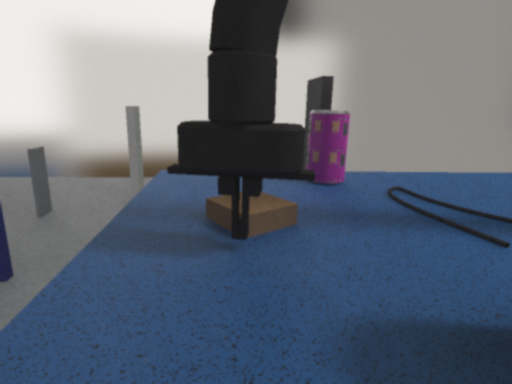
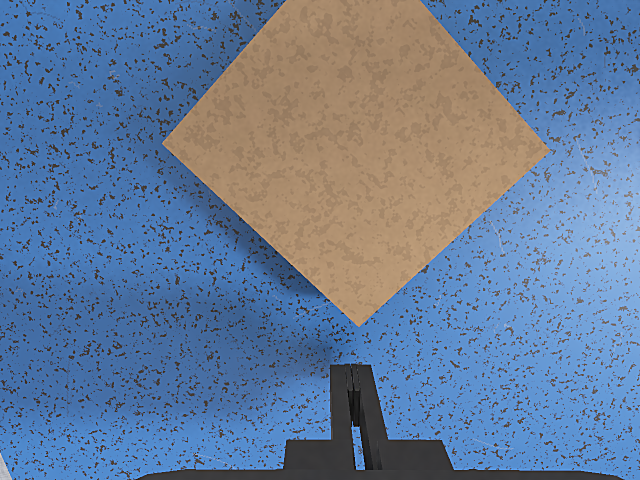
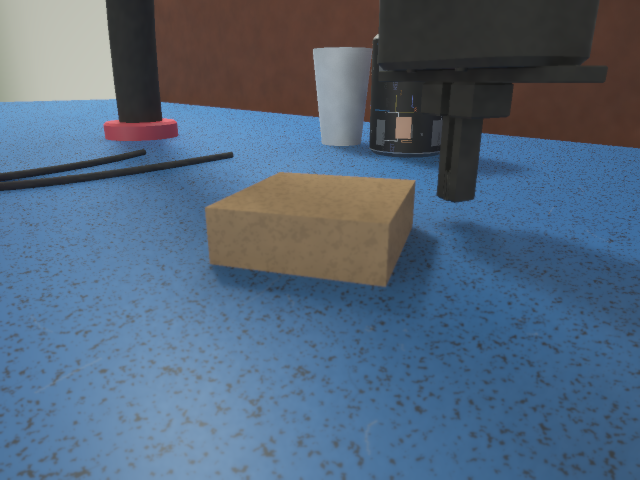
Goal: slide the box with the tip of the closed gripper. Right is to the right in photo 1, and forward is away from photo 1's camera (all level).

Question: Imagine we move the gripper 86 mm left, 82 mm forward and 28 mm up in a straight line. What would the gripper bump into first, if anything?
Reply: Nothing
